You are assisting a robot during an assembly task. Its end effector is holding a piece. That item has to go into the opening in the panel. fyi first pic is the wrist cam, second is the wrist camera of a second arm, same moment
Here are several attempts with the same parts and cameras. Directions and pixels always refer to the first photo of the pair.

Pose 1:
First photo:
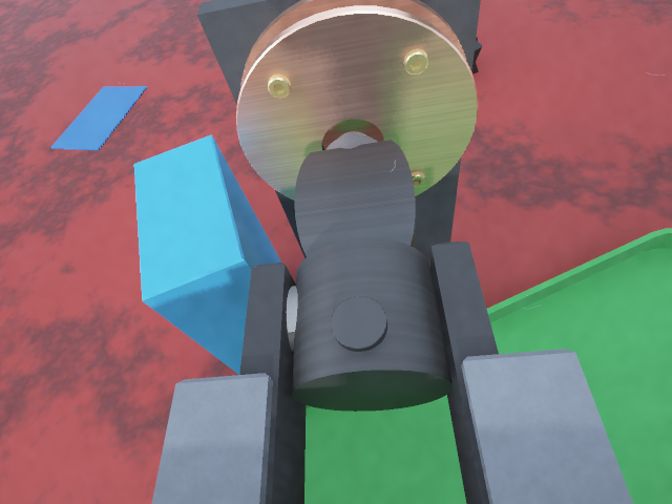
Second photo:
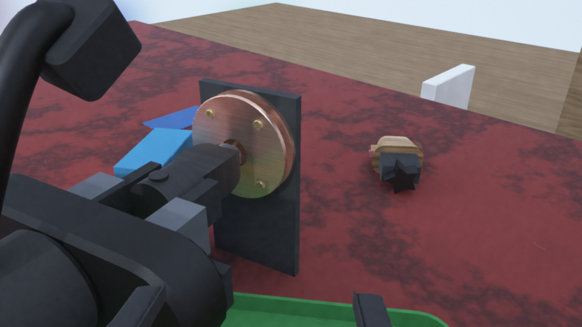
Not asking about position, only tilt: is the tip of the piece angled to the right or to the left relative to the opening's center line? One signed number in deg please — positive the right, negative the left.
0
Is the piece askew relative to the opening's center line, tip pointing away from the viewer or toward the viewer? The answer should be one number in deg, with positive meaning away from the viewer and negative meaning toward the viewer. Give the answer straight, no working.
0
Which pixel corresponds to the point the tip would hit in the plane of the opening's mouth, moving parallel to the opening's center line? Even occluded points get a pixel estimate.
(352, 145)
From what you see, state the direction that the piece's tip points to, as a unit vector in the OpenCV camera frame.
[-0.03, -0.83, 0.56]
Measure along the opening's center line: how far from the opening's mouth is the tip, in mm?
0.1 mm

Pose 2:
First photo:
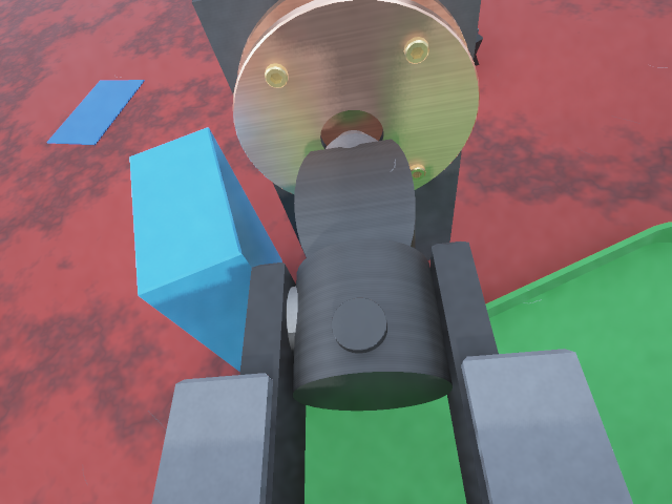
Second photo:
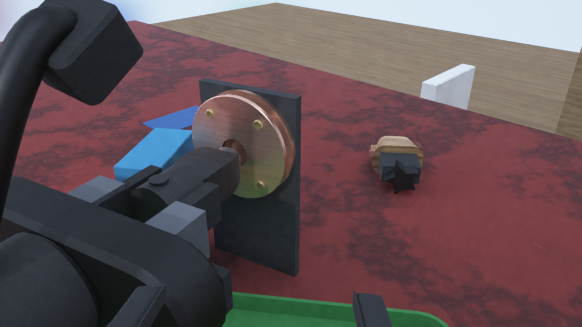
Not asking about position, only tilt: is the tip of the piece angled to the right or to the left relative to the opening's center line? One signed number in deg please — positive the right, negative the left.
0
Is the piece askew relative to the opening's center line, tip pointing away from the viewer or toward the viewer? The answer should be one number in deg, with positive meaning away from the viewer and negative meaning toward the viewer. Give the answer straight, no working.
0
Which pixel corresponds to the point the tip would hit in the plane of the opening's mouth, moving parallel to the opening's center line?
(352, 143)
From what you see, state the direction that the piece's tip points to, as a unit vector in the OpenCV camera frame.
[-0.03, -0.84, 0.55]
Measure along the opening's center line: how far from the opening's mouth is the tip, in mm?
0.5 mm
